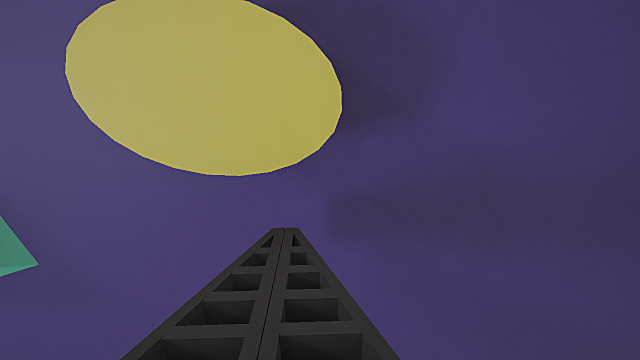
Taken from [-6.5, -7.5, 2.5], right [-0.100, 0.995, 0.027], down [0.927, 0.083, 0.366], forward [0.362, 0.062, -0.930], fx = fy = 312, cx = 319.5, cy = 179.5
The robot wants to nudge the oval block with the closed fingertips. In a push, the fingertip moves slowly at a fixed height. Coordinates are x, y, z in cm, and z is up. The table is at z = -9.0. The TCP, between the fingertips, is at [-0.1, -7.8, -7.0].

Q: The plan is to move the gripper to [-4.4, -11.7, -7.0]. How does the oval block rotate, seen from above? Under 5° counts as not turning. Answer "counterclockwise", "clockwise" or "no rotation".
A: clockwise

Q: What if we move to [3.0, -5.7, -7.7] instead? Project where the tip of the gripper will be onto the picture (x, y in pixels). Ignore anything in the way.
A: [335, 304]

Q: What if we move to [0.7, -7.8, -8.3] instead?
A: [288, 245]
